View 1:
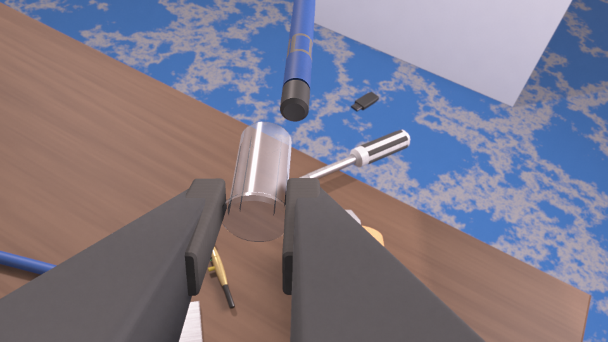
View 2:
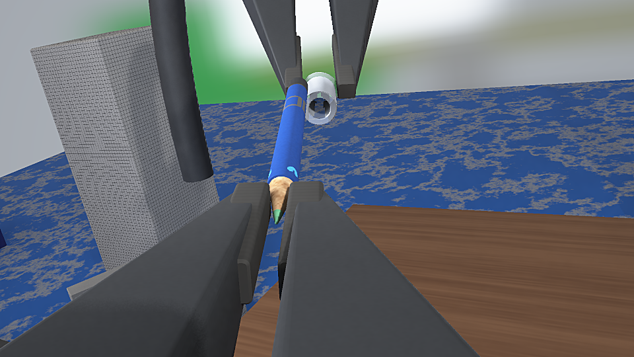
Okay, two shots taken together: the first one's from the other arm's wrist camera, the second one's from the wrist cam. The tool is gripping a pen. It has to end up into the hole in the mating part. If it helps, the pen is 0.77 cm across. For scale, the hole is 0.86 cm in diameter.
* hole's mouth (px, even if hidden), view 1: [266, 140]
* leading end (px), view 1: [294, 112]
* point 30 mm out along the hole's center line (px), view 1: [274, 78]
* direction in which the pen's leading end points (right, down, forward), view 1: [-0.04, 0.68, -0.74]
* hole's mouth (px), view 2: [319, 108]
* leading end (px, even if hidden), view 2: [298, 86]
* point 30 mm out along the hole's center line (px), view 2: [319, 132]
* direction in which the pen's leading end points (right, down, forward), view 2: [0.01, -0.43, 0.90]
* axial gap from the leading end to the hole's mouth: 0.7 mm
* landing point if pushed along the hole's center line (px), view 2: [298, 85]
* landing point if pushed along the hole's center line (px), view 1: [294, 113]

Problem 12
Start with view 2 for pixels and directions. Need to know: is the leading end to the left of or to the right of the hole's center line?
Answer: left

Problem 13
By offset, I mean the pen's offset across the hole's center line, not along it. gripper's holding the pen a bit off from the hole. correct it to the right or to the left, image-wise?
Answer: to the right

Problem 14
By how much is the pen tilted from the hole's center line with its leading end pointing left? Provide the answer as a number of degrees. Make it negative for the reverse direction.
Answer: 0

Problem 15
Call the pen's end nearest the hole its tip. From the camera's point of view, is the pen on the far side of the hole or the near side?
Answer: The near side

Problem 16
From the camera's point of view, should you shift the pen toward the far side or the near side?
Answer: The far side

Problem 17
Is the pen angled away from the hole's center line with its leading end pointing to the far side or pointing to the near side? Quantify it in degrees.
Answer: near side, 2 deg

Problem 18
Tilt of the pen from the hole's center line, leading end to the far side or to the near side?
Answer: near side

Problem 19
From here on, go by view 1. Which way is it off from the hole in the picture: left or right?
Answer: Right
